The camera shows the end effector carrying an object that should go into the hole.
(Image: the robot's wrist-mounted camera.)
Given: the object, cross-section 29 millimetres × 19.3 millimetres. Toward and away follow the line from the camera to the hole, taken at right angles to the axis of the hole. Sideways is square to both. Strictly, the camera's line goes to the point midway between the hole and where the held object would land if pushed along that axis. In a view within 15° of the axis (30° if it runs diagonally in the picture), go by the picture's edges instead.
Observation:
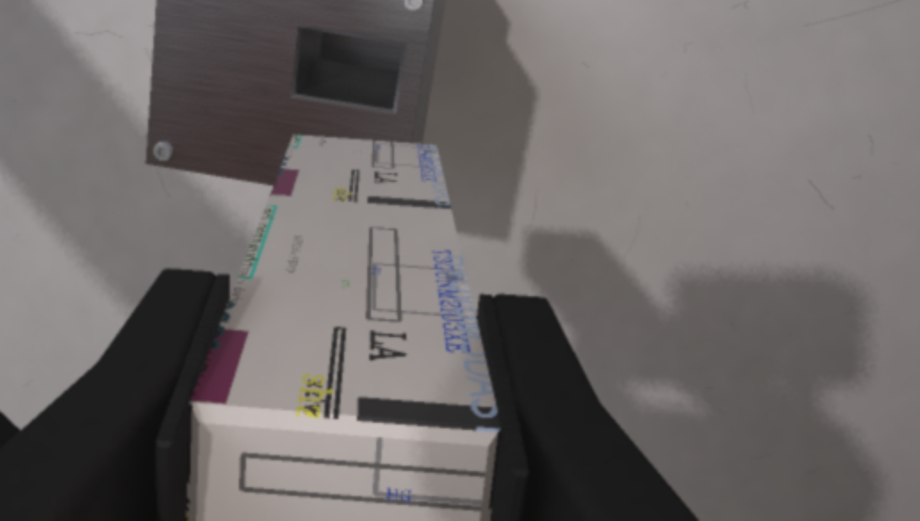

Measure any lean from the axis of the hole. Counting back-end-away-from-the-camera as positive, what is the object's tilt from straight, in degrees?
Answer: -5 degrees
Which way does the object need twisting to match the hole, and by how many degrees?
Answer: Clockwise, 4°
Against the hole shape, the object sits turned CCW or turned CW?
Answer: CCW
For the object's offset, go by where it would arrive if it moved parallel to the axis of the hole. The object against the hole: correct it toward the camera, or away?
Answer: toward the camera
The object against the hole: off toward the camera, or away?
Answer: away
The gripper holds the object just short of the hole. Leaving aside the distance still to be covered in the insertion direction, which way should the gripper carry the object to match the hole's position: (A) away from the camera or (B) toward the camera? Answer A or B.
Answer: B
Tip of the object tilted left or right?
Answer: Left
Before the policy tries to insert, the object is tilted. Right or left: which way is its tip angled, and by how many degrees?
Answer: Left, 4 degrees
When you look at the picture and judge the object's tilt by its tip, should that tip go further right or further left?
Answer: The tip should go further right.
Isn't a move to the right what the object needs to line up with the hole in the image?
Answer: No
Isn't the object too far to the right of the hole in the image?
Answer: Yes
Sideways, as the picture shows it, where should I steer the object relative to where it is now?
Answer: Further left
